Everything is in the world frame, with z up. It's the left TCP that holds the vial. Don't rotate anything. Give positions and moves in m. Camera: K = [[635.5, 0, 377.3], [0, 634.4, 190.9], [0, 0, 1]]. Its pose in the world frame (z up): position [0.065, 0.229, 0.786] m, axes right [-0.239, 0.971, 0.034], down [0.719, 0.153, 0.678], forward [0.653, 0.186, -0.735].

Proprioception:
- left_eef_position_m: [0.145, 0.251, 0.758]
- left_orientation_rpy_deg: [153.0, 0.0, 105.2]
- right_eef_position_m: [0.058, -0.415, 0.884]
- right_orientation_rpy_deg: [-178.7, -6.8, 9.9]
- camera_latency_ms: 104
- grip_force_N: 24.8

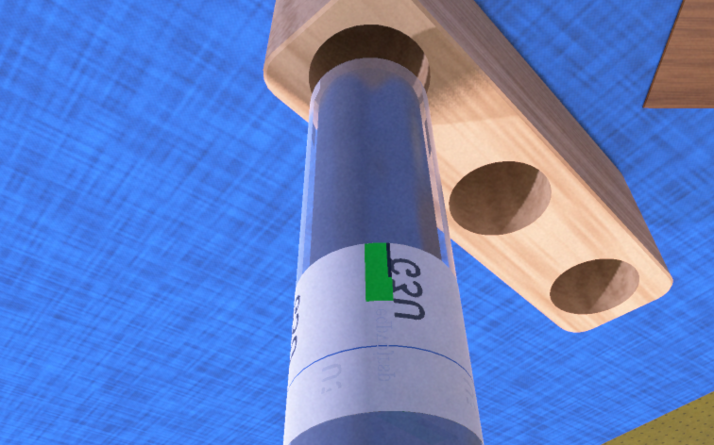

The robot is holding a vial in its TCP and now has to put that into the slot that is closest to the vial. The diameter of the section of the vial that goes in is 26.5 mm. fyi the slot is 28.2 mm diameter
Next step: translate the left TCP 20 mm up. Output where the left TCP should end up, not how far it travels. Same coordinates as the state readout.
[0.145, 0.251, 0.778]
